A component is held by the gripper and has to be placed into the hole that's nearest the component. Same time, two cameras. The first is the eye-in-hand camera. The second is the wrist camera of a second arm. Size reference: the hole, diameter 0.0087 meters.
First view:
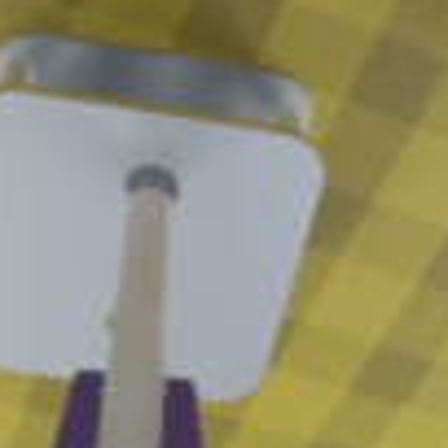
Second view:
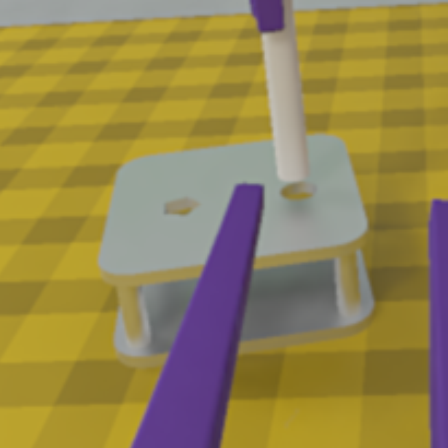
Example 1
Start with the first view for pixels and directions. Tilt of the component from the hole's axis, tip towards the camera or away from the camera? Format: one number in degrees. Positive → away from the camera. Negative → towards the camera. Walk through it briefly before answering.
If it were straight, the component would be seen about 34° from end-on
It's seen about 34° from end-on
Its back end leans 34 - 34 = 0°
Final answer: 0
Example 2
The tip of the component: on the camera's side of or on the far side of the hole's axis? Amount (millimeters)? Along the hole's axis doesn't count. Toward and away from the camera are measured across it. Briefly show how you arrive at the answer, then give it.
The first view: tip at (149, 208), hole at (151, 188)
The second view: tip at (294, 174), hole at (298, 190)
Let g be the gap along the axis, d the offset away from the first view's camera, and s the offset to the right in the first view
s ≈ 0.0 mm
In the first view it looks 3.0 mm out along the axis: 0.55 g + 0.84 d = 3.0
In the second view it looks 3.8 mm out along the axis: 0.88 g - 0.05 d - 0.47 s = 3.8
Solving: g = 4.4 mm, d = 0.7 mm
Final answer: 0.7 mm to the far side
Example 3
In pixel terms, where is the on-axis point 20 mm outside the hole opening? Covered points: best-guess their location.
(144, 267)
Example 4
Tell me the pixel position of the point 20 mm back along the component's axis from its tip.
(142, 290)
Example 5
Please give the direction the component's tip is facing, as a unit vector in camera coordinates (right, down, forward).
[0.03, -0.57, 0.82]
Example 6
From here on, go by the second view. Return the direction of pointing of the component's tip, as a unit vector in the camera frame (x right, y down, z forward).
[0.06, 0.93, 0.35]
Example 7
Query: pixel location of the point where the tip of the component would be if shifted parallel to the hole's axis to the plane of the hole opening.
(295, 191)
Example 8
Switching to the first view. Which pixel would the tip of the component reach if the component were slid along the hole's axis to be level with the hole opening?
(151, 192)
